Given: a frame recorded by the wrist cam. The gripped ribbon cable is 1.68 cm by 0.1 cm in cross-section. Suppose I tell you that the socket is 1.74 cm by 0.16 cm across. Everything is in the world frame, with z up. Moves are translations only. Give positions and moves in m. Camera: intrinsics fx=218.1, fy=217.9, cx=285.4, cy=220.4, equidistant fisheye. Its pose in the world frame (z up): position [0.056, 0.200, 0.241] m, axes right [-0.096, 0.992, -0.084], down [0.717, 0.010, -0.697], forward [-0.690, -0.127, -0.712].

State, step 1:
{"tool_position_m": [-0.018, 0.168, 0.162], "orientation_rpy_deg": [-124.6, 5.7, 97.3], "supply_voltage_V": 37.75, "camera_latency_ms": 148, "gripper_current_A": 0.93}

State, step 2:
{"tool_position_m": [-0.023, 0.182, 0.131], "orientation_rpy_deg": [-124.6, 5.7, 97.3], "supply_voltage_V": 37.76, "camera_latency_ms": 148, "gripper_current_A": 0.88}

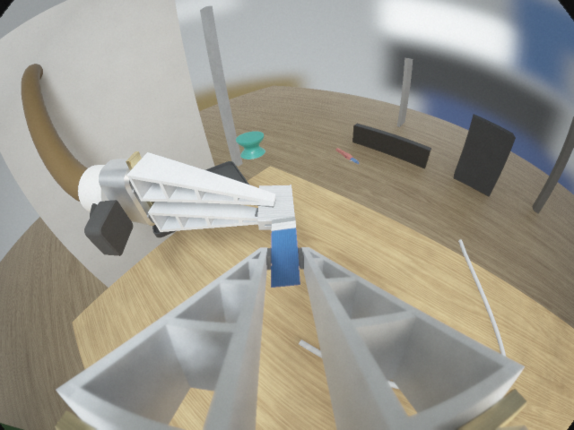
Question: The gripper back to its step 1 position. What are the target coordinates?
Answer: [-0.018, 0.168, 0.162]

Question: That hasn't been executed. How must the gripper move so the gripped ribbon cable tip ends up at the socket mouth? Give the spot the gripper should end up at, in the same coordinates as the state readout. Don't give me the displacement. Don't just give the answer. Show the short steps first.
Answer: Now at [-0.023, 0.182, 0.131]
Move by [-0.001, -0.006, -0.007]
x: -0.023 - 0.001 = -0.024
y: 0.182 - 0.006 = 0.176
z: 0.131 - 0.007 = 0.124
Answer: [-0.024, 0.176, 0.124]
